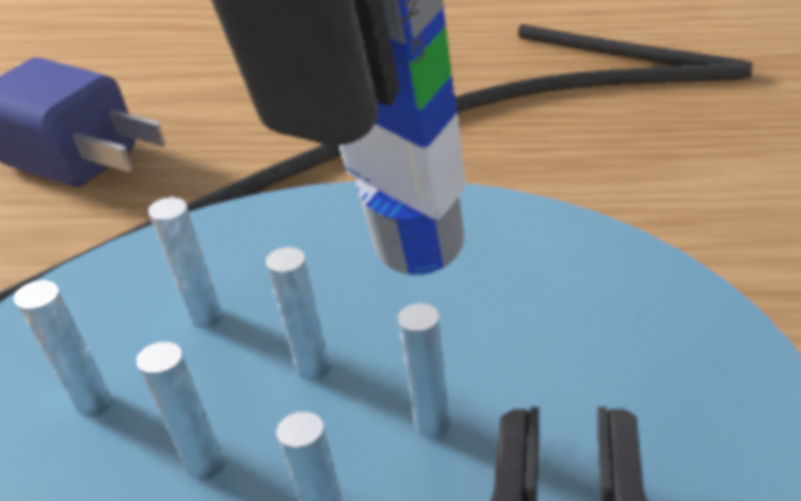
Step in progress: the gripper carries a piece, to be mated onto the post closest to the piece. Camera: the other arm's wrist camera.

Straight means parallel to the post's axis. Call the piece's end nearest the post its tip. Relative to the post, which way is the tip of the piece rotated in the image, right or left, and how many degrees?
Right, 3 degrees
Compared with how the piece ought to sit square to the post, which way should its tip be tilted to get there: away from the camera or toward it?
Toward it
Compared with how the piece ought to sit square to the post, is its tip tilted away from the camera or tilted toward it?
Away from the camera
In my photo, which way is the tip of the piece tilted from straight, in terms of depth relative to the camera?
Away from the camera
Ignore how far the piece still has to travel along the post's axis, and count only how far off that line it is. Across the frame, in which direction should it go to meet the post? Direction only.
left
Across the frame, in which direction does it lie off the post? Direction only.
right
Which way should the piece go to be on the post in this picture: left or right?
left
